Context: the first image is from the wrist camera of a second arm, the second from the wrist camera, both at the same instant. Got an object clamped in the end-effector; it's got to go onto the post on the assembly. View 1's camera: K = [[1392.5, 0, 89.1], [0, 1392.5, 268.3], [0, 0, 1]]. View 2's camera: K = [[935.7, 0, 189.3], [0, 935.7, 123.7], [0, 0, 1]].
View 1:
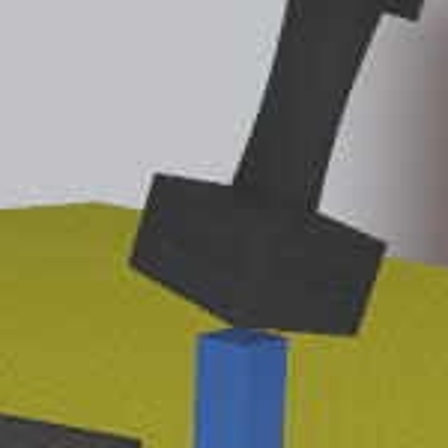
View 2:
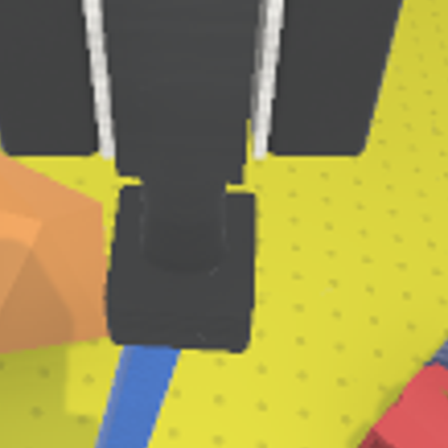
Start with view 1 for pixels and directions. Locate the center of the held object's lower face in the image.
(240, 301)
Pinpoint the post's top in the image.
(242, 335)
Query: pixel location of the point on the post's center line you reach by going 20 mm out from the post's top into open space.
(249, 135)
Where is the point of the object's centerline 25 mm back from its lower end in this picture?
(316, 60)
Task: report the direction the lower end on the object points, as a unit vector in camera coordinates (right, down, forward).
[-0.27, 0.94, 0.21]
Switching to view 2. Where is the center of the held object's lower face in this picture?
(183, 286)
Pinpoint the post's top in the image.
(168, 293)
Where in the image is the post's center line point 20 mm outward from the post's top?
(199, 191)
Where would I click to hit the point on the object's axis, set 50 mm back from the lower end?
(183, 15)
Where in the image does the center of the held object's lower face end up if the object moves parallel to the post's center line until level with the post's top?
(178, 301)
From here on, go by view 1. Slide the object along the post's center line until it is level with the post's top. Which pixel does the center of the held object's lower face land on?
(239, 331)
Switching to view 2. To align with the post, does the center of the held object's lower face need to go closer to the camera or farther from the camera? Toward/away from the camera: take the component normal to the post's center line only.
farther
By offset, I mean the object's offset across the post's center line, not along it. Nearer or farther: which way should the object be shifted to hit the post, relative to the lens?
Farther
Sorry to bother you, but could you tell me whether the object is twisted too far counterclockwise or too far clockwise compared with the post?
Clockwise
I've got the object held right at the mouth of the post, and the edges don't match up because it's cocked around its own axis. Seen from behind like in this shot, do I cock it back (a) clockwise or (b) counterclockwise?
b
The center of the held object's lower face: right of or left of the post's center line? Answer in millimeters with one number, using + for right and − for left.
1.7
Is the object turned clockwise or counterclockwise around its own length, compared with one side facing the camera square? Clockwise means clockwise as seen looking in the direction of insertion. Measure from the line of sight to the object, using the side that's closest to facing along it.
clockwise
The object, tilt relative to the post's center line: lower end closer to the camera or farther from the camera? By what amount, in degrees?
farther, 12°
